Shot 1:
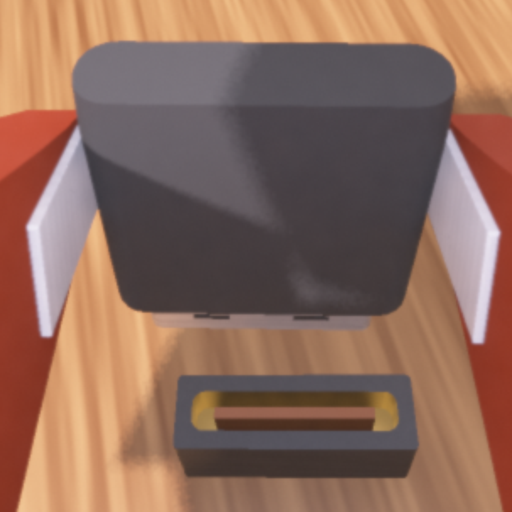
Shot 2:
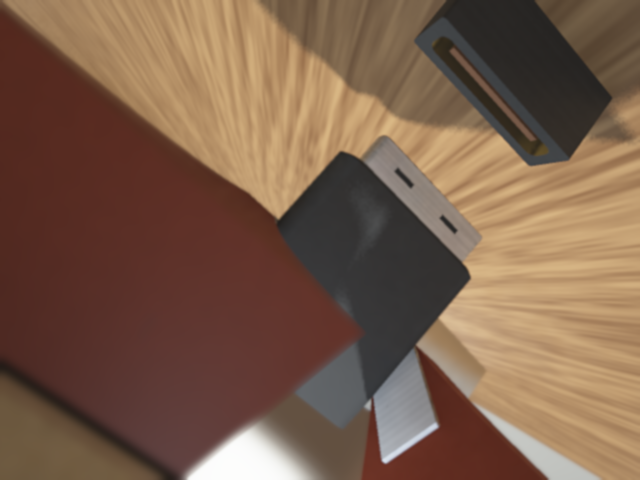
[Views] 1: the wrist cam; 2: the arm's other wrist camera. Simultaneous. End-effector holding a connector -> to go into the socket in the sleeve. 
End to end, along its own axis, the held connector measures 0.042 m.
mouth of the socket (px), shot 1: [294, 410]
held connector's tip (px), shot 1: [261, 312]
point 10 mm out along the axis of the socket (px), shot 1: [293, 383]
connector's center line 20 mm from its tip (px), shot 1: [262, 220]
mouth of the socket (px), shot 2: [491, 100]
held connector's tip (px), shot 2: [432, 188]
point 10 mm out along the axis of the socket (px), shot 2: [457, 144]
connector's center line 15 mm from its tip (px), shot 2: [377, 251]
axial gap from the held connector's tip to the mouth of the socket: 15.6 mm
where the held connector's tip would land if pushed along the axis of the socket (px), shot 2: [480, 124]
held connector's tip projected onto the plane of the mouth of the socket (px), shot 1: [265, 360]
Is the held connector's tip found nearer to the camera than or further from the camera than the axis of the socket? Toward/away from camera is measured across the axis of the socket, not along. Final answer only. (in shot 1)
further
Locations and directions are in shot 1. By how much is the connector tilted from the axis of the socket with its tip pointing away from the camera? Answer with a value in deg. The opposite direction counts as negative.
-4
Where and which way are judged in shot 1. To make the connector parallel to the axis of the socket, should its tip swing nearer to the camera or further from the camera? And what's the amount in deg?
4 degrees further
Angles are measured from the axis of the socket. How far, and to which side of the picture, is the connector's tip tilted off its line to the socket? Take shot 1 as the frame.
3° to the left
